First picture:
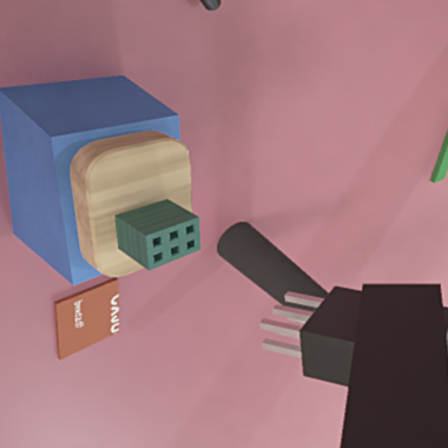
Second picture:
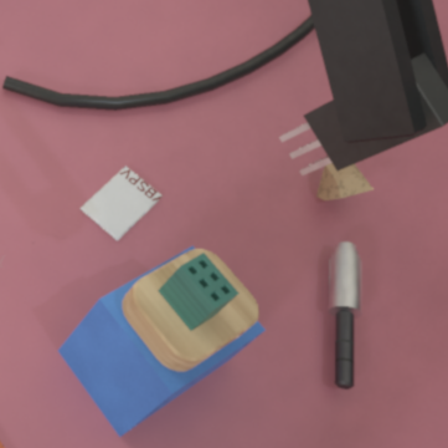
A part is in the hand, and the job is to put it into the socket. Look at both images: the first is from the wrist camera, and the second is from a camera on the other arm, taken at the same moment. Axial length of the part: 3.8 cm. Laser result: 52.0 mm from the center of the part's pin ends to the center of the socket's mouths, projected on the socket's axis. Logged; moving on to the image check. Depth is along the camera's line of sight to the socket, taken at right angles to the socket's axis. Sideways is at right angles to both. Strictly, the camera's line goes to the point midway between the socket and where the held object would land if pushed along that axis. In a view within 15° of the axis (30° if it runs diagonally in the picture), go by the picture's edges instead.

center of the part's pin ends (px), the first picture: [275, 319]
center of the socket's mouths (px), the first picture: [175, 243]
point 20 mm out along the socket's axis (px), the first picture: [218, 270]
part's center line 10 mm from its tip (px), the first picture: [317, 328]
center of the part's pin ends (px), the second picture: [296, 152]
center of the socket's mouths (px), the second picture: [209, 279]
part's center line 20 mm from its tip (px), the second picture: [363, 121]
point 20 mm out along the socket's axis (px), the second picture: [242, 246]
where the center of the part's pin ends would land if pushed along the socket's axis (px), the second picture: [205, 250]
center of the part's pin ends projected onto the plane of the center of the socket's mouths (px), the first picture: [145, 233]
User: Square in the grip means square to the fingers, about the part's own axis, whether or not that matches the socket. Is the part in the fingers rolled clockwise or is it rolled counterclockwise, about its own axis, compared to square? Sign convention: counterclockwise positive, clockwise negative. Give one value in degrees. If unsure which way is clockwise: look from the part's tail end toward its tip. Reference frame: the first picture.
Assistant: 0.0
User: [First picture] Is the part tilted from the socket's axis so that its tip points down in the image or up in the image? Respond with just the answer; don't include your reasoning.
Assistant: down
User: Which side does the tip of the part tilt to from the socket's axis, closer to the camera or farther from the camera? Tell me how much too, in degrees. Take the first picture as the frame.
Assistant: 7.2° closer
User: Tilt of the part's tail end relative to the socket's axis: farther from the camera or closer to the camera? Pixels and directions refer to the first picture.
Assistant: farther
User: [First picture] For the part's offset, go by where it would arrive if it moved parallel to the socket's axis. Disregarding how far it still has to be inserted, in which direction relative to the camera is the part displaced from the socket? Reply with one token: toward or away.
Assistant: toward
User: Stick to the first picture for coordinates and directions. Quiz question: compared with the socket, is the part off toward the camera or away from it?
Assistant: Toward it
